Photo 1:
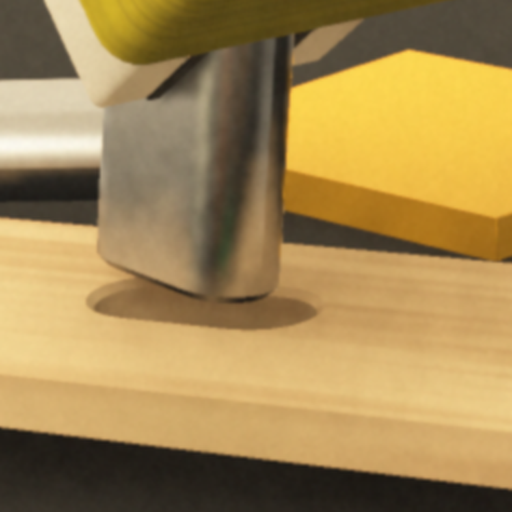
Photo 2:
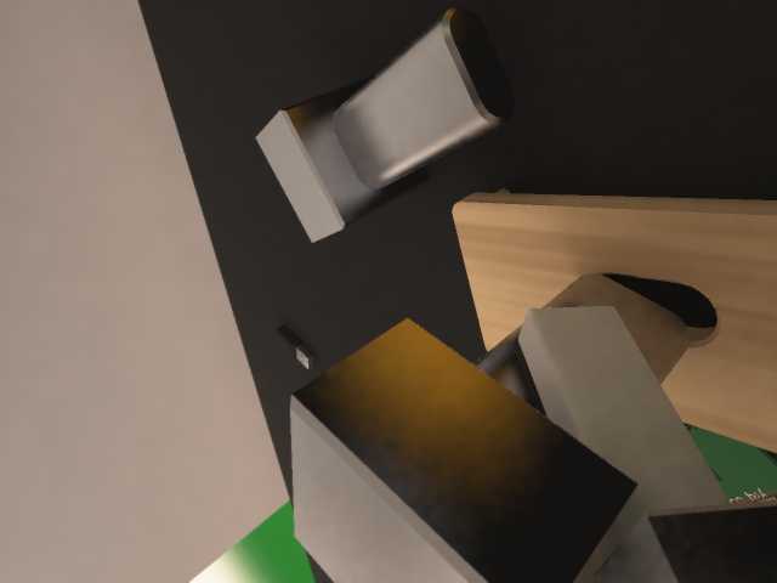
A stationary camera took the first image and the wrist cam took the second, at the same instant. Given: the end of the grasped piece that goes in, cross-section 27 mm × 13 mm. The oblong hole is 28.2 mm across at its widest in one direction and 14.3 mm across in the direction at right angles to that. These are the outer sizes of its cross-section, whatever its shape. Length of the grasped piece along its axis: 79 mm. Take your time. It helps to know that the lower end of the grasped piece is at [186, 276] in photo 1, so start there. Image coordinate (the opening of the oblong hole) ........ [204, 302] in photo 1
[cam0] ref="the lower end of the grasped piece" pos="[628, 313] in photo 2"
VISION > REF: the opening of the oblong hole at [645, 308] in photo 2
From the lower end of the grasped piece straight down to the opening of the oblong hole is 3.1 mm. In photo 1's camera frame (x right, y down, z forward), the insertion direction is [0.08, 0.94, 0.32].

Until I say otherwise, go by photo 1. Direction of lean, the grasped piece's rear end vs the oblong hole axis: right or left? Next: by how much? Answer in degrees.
6.1 deg right
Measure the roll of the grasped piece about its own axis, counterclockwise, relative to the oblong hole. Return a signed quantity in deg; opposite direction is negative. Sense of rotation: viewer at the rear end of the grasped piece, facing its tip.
-25.4
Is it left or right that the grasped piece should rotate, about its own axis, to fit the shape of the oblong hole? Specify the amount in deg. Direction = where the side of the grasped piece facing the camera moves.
25.4 deg right
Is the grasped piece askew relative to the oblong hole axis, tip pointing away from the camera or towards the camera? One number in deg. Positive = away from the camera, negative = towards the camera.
-2.5
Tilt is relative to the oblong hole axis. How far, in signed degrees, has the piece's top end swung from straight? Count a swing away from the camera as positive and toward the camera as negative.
+2.5°
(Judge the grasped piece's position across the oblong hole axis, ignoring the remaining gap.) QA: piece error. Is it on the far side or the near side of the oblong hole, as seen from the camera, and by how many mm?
Far side, 1 mm
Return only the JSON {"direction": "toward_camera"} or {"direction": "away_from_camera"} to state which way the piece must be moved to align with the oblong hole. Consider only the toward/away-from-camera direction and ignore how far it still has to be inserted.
{"direction": "toward_camera"}
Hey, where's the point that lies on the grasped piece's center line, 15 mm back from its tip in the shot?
[192, 156]
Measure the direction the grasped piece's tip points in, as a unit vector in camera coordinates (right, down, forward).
[-0.03, 0.96, 0.29]
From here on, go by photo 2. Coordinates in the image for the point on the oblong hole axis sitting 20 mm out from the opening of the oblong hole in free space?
[597, 357]
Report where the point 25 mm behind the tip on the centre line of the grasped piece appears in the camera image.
[573, 369]
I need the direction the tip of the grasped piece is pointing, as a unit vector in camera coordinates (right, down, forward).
[0.70, -0.41, 0.59]
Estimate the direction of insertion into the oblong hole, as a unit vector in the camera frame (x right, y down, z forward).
[0.73, -0.47, 0.50]
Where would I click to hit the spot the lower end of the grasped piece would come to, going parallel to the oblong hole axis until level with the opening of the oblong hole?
[635, 306]
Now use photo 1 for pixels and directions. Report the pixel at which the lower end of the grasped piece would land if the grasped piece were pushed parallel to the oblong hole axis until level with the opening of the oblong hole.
[187, 300]
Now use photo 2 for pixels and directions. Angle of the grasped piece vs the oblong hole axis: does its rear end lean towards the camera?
Yes
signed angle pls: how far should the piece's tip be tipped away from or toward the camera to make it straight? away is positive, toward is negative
-6.5°
